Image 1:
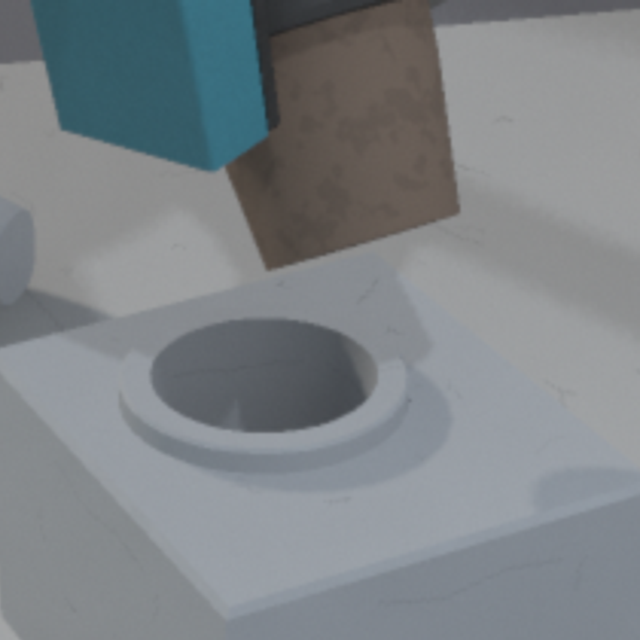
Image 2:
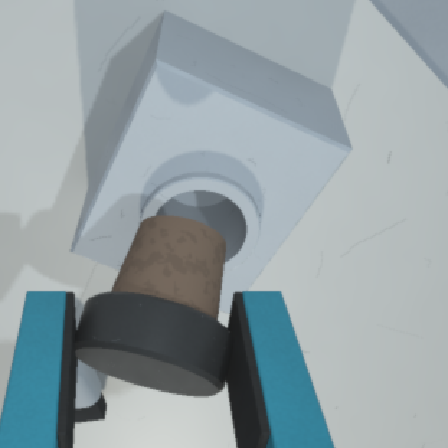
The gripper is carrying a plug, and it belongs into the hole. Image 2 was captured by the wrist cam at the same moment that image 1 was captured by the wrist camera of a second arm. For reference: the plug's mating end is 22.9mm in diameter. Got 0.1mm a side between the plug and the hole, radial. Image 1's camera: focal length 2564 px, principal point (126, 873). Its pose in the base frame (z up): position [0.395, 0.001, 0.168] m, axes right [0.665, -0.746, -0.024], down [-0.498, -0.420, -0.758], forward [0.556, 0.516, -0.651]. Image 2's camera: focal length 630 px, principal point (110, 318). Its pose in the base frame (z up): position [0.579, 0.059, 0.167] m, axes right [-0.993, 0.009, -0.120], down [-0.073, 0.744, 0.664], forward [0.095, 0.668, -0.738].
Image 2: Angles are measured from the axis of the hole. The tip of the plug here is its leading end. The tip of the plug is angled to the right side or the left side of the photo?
It is angled to the right side.

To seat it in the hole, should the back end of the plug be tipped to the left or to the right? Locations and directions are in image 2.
right

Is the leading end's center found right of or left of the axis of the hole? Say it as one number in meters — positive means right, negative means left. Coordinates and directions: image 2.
-0.004

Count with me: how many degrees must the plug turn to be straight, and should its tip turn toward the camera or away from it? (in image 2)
31 degrees, away from the camera.

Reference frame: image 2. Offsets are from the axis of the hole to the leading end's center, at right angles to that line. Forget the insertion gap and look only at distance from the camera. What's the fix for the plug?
Move it away from the camera.

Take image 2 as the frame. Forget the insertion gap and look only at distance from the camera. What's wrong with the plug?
Too close to the camera.
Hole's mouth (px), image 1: (263, 373)
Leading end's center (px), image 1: (363, 242)
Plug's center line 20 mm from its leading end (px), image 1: (307, 34)
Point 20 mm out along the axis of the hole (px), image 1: (266, 189)
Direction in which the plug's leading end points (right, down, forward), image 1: [0.28, 0.94, 0.19]
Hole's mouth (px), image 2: (198, 231)
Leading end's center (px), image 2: (182, 237)
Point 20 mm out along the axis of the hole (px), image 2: (197, 282)
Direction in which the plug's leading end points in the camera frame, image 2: [0.27, -0.92, 0.27]
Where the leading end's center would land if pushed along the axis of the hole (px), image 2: (184, 199)
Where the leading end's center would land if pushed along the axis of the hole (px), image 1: (357, 386)
